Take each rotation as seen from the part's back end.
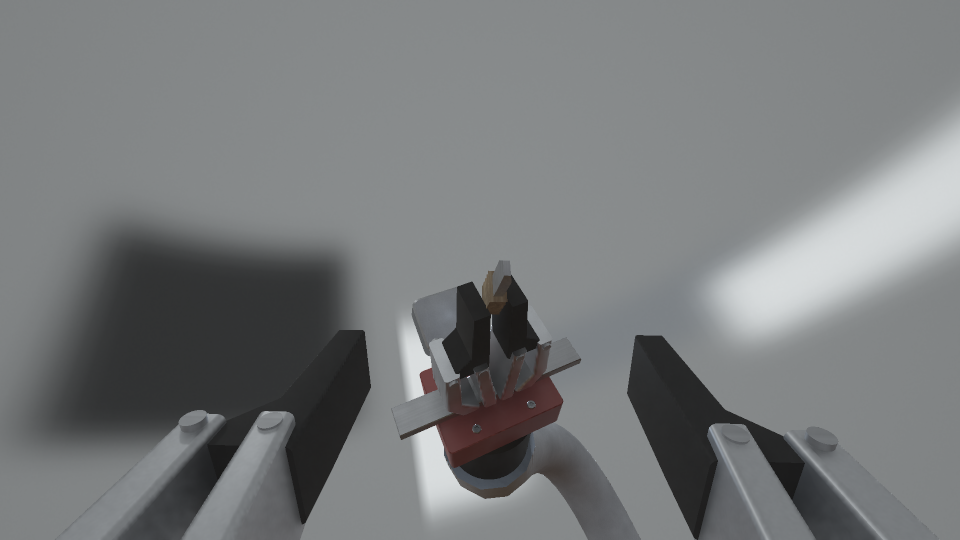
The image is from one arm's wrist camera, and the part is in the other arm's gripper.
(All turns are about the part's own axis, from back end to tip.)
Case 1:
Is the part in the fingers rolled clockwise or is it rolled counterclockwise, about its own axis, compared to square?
counterclockwise
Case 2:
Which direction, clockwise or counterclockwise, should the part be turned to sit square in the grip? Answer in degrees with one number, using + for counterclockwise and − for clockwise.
-20
